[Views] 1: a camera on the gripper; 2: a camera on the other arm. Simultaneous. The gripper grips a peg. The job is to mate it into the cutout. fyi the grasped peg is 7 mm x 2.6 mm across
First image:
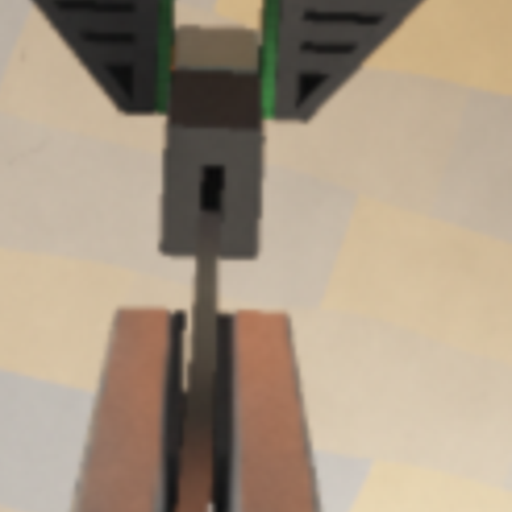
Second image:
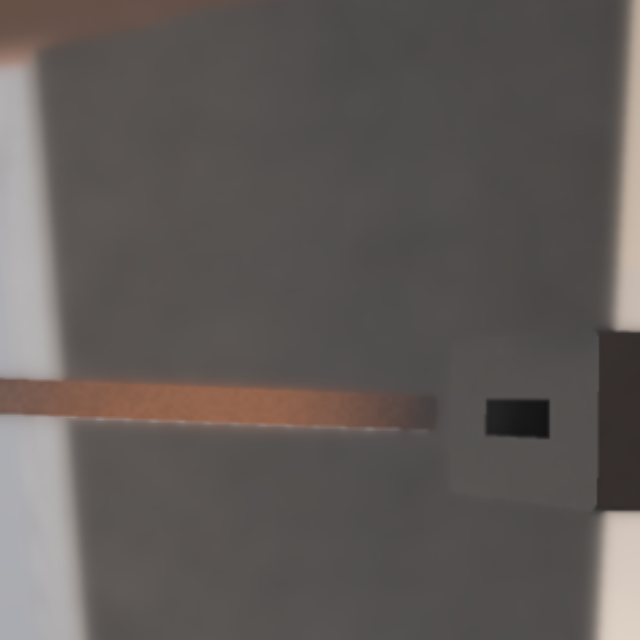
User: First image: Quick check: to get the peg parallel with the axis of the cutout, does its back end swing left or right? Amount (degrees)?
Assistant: Right, 1 degree
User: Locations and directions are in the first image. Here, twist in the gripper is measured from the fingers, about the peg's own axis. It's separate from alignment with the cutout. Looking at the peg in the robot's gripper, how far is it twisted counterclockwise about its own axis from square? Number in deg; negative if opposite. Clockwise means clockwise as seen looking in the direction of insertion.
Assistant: 0
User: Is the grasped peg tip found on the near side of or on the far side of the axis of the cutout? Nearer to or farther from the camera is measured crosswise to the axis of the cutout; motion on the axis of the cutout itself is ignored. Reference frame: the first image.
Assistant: Far side
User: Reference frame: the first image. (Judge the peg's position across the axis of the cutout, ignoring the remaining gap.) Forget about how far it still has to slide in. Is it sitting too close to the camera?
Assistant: No
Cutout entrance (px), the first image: (211, 193)
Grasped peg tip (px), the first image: (209, 239)
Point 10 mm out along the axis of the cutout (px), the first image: (211, 225)
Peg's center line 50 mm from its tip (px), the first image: (197, 458)
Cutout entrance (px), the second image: (516, 417)
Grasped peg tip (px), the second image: (410, 413)
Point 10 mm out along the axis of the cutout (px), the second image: (388, 414)
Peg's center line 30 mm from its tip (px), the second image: (19, 398)
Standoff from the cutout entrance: 6 mm
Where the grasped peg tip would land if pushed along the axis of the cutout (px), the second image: (488, 416)
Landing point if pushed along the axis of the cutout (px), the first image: (209, 219)
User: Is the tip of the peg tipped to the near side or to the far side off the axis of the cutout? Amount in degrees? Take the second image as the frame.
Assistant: 0 degrees
